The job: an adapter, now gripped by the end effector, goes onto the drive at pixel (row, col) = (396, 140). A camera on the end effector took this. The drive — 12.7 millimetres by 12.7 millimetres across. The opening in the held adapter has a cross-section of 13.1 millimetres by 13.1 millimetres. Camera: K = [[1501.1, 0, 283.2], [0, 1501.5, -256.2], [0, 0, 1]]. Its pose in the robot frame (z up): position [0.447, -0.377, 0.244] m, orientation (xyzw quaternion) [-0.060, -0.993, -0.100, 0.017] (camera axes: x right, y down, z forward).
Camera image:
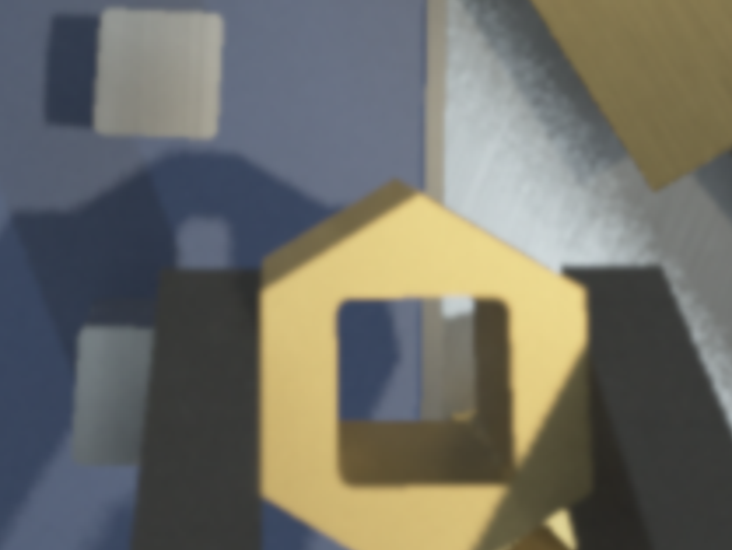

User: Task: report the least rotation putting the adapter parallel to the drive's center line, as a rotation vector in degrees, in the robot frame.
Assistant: [1, -3, -1]

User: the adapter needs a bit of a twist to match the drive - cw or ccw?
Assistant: cw

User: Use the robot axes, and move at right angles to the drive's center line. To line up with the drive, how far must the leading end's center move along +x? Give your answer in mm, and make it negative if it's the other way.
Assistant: 23.7

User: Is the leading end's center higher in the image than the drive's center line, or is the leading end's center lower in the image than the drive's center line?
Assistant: Higher

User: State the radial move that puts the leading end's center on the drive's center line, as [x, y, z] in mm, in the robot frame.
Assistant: [23.7, 3.7, 3.7]

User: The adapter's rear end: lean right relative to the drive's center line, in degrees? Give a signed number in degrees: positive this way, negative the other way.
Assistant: -3.2

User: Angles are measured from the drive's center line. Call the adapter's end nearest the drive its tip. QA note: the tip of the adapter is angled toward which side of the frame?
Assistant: Right

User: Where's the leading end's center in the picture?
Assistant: (398, 340)

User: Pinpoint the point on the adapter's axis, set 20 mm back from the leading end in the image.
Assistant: (421, 384)

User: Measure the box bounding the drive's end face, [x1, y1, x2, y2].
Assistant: [70, 326, 207, 468]

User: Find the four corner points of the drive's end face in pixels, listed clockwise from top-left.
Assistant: (80, 326), (207, 330), (200, 468), (70, 464)

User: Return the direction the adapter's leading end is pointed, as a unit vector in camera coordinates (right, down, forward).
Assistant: [-0.01, 0.22, 0.98]

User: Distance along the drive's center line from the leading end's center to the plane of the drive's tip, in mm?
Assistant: Hard to tell when looking along the axis: about 16 to 34 mm. A look from the side would help.

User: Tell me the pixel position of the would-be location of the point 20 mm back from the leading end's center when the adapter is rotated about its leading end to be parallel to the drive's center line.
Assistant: (436, 380)
